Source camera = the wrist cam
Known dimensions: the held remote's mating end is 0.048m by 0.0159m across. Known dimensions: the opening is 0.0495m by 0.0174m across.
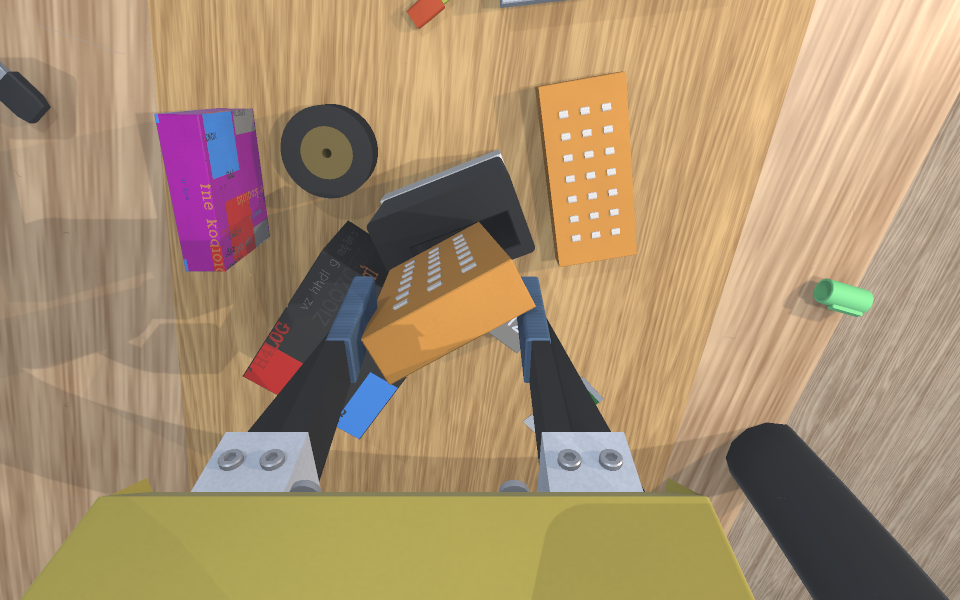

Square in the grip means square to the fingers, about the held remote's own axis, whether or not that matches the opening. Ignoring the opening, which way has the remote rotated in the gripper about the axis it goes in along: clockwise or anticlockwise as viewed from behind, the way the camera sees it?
anticlockwise
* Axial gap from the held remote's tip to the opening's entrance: 0.0082 m
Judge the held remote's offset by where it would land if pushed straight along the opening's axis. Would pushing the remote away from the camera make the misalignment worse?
Yes
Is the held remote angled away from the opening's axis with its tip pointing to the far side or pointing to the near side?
Far side
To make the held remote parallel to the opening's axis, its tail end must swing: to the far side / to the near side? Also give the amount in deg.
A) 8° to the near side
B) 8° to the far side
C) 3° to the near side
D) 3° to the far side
B
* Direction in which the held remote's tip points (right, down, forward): [-0.09, -0.23, 0.97]
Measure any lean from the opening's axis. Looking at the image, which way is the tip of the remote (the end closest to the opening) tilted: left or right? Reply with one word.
left
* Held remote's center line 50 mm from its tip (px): x=444, y=282
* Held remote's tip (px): x=442, y=260
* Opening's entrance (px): x=465, y=246
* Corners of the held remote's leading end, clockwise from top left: x=389, y=269, x=478, y=221, x=494, y=250, x=406, y=298
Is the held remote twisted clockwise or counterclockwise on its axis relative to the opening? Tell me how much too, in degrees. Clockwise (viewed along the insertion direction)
Counterclockwise, 6°
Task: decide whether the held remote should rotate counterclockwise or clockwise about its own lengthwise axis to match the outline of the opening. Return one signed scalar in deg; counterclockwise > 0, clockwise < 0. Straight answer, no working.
-6
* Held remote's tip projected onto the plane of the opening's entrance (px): x=442, y=255
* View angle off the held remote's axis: 10°
